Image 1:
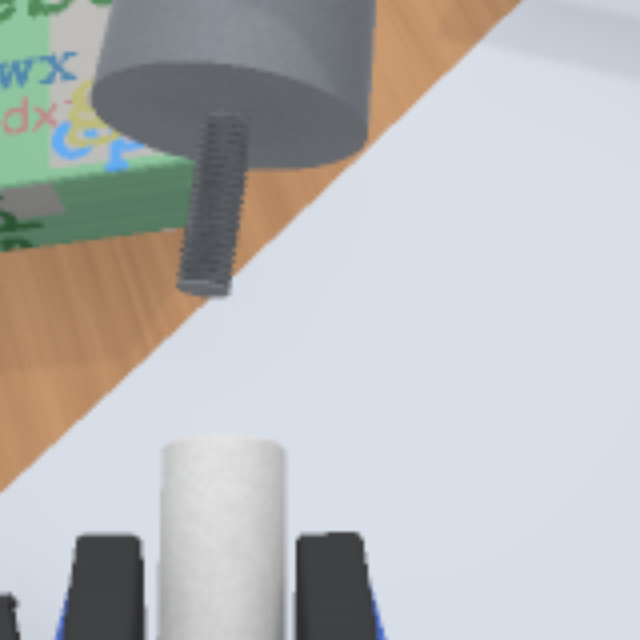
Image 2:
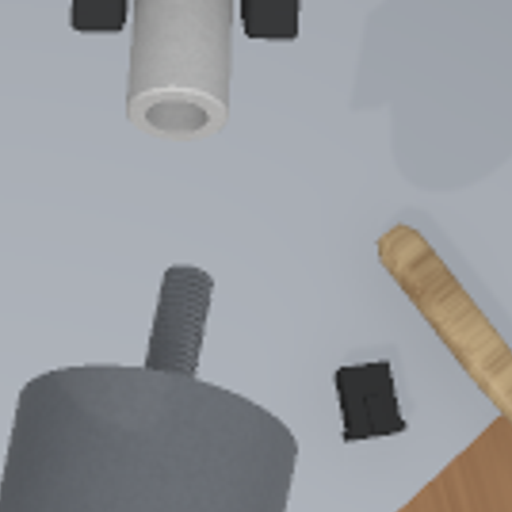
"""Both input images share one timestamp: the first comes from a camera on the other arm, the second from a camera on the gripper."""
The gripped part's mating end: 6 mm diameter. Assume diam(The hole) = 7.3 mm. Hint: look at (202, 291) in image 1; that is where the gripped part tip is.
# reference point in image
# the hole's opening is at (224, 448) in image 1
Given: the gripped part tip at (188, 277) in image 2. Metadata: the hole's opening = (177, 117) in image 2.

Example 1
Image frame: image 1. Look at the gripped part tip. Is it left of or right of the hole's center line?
Left
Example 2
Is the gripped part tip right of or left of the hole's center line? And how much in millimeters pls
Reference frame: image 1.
Left, 2.4 mm
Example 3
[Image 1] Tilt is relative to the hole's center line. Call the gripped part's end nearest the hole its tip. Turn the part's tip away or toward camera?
toward
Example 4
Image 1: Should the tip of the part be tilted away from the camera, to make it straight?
No
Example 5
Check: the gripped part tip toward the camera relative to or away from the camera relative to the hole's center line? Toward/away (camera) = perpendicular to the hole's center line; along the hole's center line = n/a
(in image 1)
Away
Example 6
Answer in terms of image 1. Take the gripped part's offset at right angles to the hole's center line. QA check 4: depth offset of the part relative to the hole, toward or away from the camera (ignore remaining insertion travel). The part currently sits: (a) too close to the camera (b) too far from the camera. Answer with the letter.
b
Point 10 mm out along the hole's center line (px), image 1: (225, 350)
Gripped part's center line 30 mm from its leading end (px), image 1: (241, 33)
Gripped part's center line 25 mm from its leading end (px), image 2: (146, 478)
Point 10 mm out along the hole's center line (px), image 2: (172, 192)
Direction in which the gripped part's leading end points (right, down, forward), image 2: [0.21, -0.89, 0.41]
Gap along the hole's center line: 18.1 mm
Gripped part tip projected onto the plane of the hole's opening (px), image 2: (196, 140)
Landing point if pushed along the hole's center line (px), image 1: (199, 459)
